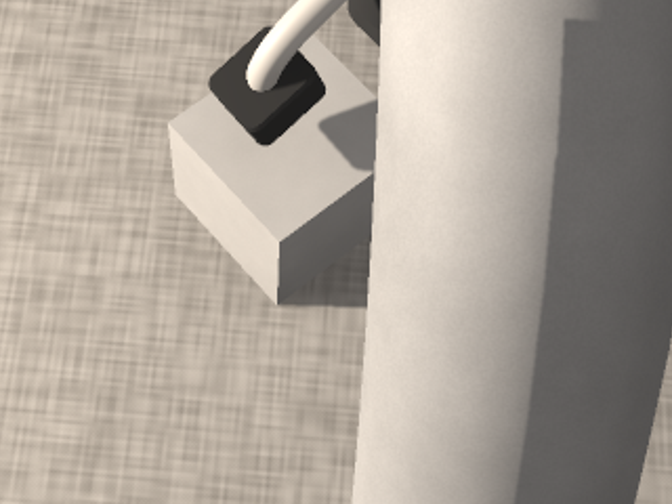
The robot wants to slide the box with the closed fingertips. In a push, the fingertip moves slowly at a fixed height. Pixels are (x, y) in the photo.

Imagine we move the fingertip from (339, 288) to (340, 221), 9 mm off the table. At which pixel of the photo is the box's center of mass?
(291, 168)

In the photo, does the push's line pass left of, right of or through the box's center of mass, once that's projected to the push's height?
Right of it

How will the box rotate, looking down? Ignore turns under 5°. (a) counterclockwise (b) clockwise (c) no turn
a
